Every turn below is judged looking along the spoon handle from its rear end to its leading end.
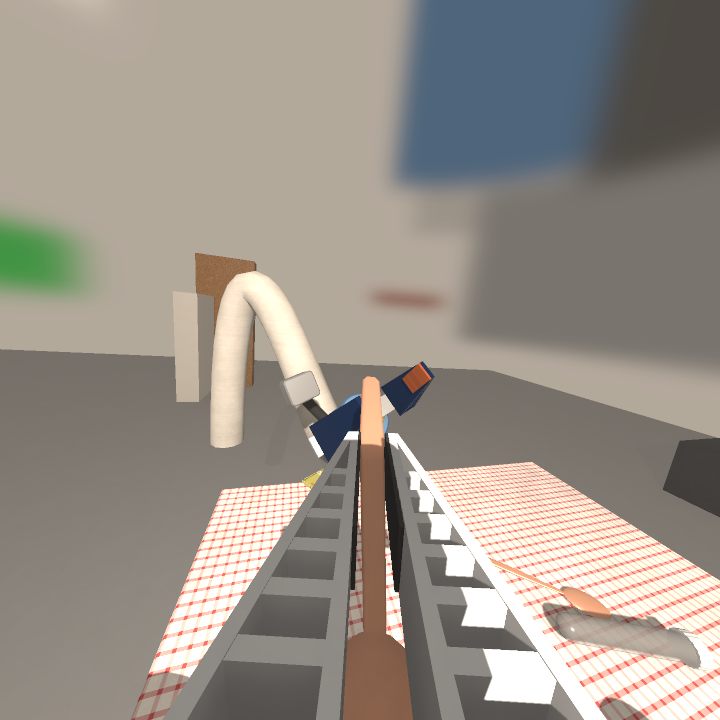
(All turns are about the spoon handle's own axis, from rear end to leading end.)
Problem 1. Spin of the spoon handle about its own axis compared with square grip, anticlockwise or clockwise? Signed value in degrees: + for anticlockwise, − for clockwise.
-4
